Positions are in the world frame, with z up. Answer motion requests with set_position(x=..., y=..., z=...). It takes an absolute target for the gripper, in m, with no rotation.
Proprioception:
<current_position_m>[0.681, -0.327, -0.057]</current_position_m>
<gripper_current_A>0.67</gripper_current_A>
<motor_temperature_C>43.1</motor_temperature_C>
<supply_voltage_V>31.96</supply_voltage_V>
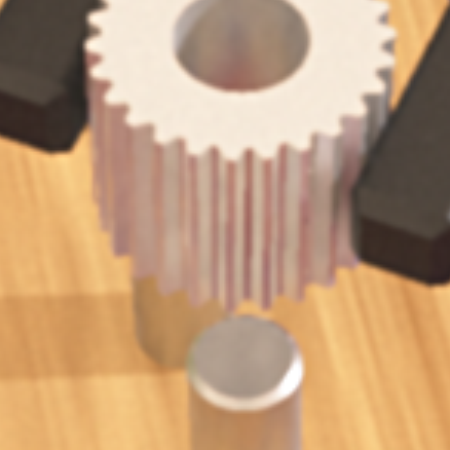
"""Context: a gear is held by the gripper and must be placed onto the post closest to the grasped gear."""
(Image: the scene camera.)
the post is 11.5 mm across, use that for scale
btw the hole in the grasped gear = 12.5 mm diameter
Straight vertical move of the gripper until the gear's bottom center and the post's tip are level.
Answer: set_position(x=0.681, y=-0.327, z=-0.085)
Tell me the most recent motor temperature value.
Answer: 43.1 C
